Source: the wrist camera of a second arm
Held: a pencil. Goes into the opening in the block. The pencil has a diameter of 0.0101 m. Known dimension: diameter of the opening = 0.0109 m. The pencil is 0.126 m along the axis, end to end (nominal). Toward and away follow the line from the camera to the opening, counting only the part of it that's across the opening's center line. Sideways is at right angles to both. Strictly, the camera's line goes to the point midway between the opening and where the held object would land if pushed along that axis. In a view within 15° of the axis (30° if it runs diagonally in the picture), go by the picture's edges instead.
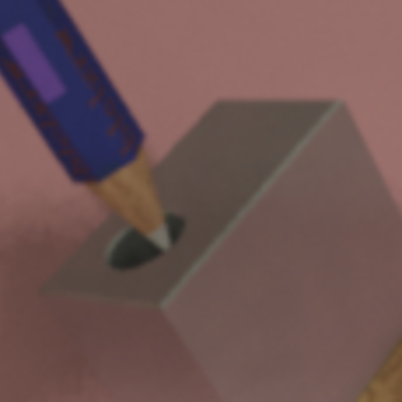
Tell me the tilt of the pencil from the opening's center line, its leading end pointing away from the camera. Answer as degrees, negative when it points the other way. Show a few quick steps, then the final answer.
Leading end at (166, 247)
30 mm back along its center line: (32, 40)
If it were straight, that would be at (35, 42)
The difference has a component of 3.6 px away from the camera
At about 3.01 px/mm, that's 3.6 / 3.01 = 1.2 mm
Its rear end leans asin(1.2 / 30) = 2° that way, so its leading end points towards the camera
So: -2

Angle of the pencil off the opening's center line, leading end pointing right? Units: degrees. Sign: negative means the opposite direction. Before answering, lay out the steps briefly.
Leading end at (166, 247)
30 mm back along its center line: (32, 40)
If it were straight, that would be at (35, 42)
The difference has a component of 2.4 px left
At about 9.18 px/mm, that's 2.4 / 9.18 = 0.3 mm
Its rear end leans asin(0.3 / 30) = 1° that way, so its leading end points right
So: 1

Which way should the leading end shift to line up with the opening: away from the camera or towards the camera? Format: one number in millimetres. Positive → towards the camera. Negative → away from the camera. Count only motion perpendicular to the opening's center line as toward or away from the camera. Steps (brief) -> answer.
Leading end at (166, 247), opening at (145, 239)
Gap along the axis ≈ 1.8 mm
Pushed straight in, it lands at (174, 258)
Its miss has a component of 31.4 px towards the camera
Scale that way ≈ 3.81 px/mm
Offset = 31.4 / 3.81 = 8.2 mm
So: -8.2

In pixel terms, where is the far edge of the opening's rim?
(135, 222)

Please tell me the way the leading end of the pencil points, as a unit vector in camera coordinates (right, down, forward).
[0.42, 0.74, 0.52]

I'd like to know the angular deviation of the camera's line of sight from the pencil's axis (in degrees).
64

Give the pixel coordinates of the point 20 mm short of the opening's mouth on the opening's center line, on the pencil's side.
(63, 112)

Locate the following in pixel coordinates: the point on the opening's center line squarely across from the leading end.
(138, 228)
